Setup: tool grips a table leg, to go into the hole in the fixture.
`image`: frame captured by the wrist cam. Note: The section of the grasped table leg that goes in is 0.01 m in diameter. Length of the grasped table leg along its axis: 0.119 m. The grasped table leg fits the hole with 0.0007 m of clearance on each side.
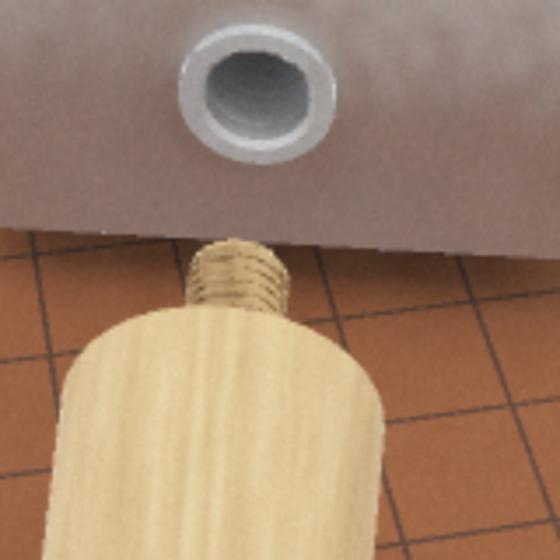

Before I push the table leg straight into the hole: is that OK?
Yes. It's lined up and straight, so guide it straight in.
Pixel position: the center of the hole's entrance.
(257, 101)
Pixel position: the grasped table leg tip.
(239, 275)
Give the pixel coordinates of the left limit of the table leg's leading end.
(189, 269)
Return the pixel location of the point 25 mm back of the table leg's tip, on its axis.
(218, 475)
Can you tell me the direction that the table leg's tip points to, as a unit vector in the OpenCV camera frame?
[0.03, -0.82, 0.57]
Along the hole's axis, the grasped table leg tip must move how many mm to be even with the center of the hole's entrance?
26 mm
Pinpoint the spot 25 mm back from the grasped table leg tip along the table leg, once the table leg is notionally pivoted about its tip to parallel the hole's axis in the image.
(218, 475)
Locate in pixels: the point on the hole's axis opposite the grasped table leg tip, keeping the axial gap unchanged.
(239, 275)
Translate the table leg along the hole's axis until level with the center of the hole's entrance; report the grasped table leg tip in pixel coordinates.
(257, 101)
